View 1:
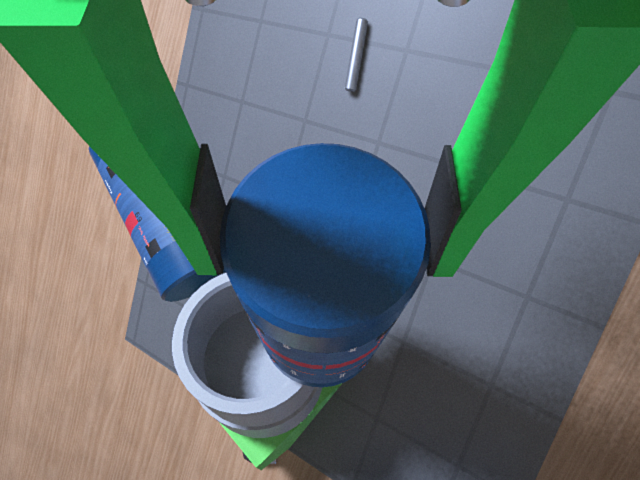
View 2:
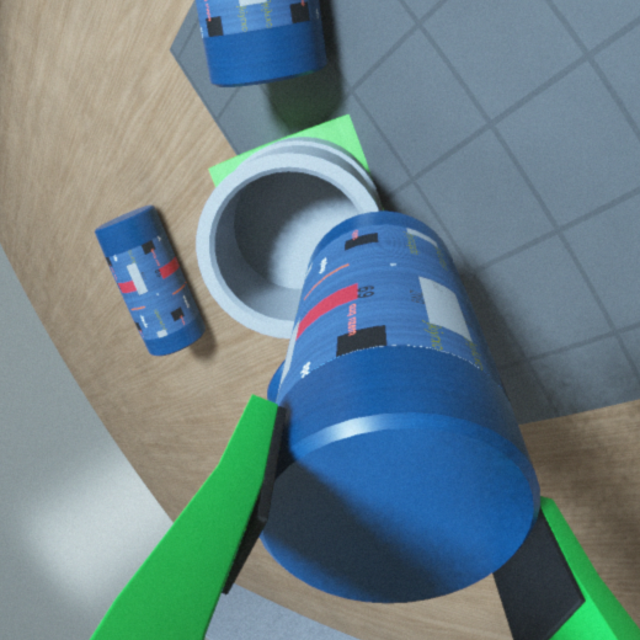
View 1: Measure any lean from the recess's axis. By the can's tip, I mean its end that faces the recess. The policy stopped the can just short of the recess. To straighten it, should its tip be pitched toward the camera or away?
Its tip should be pitched toward the camera.
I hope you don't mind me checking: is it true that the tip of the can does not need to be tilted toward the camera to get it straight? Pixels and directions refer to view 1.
No
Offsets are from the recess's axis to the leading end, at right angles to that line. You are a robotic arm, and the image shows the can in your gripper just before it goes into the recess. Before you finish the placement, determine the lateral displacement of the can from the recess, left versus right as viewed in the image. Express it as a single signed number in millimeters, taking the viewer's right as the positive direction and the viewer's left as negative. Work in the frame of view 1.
+39 mm
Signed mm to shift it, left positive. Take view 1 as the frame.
39 mm
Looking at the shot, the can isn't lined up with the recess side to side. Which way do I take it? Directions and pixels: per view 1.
Left
